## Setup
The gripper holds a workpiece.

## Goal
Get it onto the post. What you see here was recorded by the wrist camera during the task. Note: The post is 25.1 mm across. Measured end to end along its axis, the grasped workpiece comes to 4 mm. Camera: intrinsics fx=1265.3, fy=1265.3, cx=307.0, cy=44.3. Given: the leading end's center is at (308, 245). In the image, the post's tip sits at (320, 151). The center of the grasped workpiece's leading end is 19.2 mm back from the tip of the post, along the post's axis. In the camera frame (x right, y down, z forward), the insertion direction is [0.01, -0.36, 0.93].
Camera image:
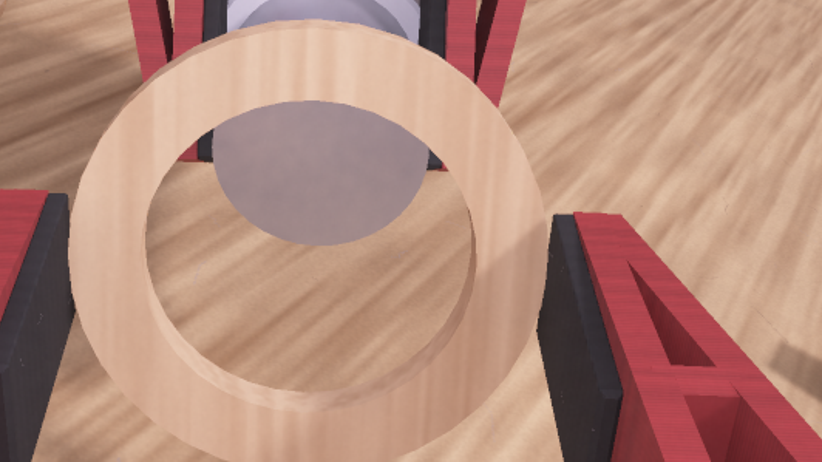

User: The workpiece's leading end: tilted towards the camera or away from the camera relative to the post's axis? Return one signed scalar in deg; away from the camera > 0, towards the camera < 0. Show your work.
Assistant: Leading end at (308, 245)
10 mm back along its center line: (308, 287)
If it were straight, that would be at (307, 299)
The difference has a component of 11.1 px towards the camera
At about 9.14 px/mm, that's 11.1 / 9.14 = 1.2 mm
Its rear end leans asin(1.2 / 10) = 7° that way, so its leading end points away from the camera
Answer: +7
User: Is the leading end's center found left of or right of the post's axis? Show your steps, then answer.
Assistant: Leading end at (308, 245), post at (320, 151)
Gap along the axis ≈ 19.2 mm
Pushed straight on, it lands at (310, 160)
Its miss has a component of 10.1 px left
Scale that way ≈ 8.66 px/mm
Offset = 10.1 / 8.66 = 1.2 mm
Answer: left
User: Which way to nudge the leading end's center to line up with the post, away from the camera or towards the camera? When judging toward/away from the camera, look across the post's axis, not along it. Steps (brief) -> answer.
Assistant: Leading end at (308, 245), post at (320, 151)
Gap along the axis ≈ 19.2 mm
Pushed straight on, it lands at (310, 160)
Its miss has a component of 9.4 px away from the camera
Scale that way ≈ 7.79 px/mm
Offset = 9.4 / 7.79 = 1.2 mm
Answer: towards
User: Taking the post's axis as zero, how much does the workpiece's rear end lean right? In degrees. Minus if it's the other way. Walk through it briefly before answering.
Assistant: Leading end at (308, 245)
10 mm back along its center line: (308, 287)
If it were straight, that would be at (307, 299)
The difference has a component of 1.5 px right
At about 10.63 px/mm, that's 1.5 / 10.63 = 0.1 mm
Its rear end leans asin(0.1 / 10) = 1° that way, so its leading end points left
Answer: +1
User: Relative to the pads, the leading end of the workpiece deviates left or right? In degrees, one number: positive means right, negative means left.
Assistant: -1
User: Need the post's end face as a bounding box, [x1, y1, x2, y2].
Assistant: [213, 50, 428, 245]
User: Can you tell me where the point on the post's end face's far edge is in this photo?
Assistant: (318, 245)
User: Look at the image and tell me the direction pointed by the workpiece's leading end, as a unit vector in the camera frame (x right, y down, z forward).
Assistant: [0.00, -0.25, 0.97]
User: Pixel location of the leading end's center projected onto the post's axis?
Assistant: (319, 234)
